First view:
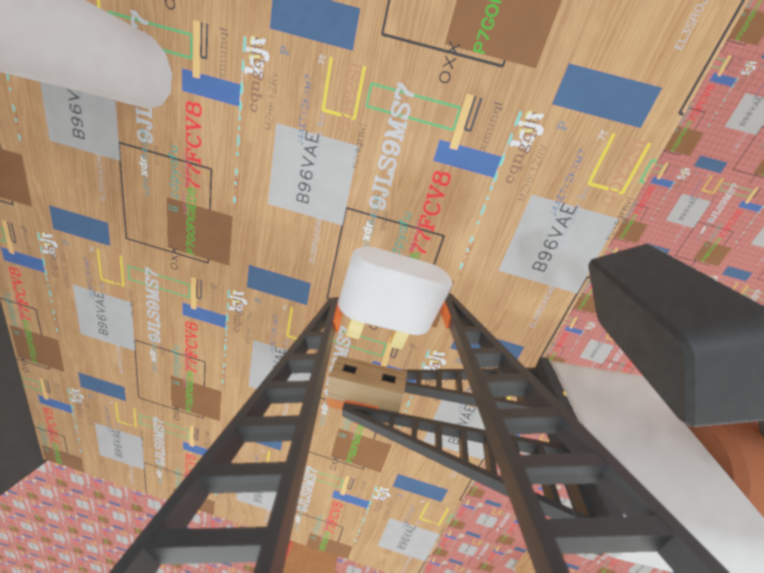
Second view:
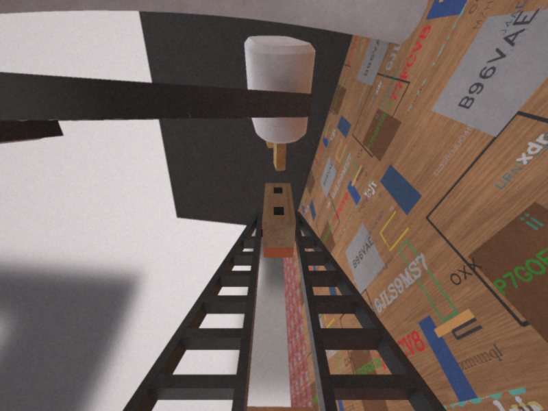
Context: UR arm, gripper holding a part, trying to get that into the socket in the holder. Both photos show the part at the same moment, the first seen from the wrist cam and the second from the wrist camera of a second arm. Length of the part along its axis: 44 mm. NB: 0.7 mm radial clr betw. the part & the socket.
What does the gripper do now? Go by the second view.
Tilt the part's tail end 10° farther from the camera, pivoting on its tip. Twist it 11° clockwise, as seen from its tail end. Move the part 2 mm right. Then push it straight in.
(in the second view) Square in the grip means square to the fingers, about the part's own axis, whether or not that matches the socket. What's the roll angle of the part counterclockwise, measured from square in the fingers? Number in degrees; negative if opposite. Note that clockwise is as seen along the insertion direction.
-1
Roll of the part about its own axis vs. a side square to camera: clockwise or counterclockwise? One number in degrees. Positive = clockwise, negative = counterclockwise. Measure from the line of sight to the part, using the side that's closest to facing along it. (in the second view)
-11
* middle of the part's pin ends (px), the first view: (374,340)
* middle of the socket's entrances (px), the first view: (369,373)
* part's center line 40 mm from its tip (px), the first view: (401,273)
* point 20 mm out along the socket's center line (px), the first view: (373,346)
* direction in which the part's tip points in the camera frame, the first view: [-0.30, 0.81, 0.51]
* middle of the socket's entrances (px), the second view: (278,199)
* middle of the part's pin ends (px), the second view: (274,155)
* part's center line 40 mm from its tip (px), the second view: (275,55)
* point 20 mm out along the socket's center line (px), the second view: (278,166)
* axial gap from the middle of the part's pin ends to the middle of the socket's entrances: 26 mm
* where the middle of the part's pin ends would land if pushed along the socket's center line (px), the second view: (274,199)
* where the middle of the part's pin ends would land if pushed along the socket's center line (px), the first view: (368,376)
